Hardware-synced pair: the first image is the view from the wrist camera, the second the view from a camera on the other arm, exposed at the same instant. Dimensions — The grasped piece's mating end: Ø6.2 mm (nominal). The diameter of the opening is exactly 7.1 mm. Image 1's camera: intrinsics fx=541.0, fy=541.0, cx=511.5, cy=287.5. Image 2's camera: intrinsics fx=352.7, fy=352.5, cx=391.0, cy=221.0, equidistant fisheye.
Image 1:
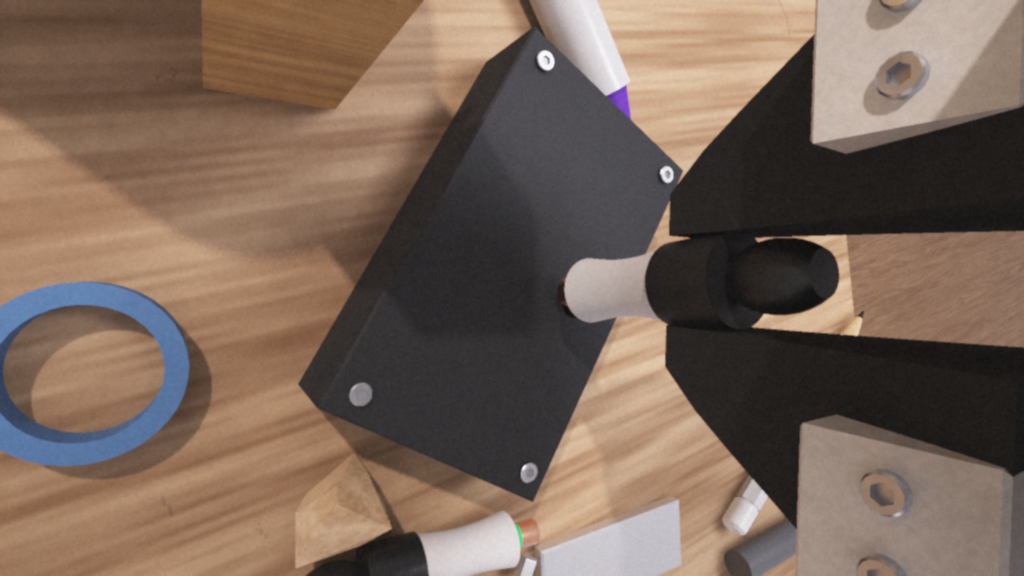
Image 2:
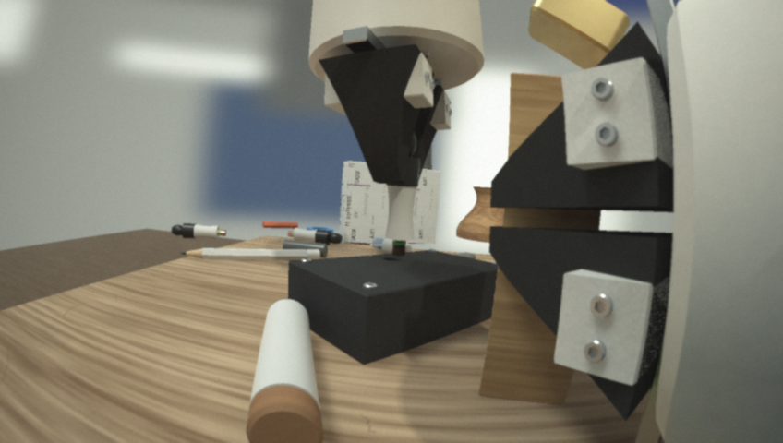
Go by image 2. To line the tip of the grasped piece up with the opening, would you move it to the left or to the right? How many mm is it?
3.4 mm left
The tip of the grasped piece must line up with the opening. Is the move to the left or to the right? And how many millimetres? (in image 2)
3.4 mm left
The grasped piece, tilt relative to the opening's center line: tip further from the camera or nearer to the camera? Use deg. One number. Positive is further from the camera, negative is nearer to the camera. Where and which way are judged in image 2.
4
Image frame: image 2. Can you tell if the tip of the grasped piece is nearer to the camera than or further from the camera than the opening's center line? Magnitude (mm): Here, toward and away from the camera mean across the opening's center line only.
3.8 mm nearer
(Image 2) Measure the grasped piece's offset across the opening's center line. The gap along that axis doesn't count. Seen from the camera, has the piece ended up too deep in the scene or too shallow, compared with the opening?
Too shallow
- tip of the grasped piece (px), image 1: [568, 292]
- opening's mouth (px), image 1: [575, 303]
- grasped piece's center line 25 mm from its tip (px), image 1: [649, 286]
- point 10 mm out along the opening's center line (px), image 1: [603, 305]
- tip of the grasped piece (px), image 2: [398, 254]
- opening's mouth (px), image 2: [391, 259]
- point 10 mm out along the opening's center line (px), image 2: [392, 238]
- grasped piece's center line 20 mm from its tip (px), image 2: [400, 211]
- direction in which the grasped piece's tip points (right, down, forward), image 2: [-0.04, 0.99, 0.15]
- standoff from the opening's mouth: 3.2 mm
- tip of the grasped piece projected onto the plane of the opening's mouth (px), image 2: [398, 261]
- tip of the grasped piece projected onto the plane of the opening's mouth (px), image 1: [559, 291]
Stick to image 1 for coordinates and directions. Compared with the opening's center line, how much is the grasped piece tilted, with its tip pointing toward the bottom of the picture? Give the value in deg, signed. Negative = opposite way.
5
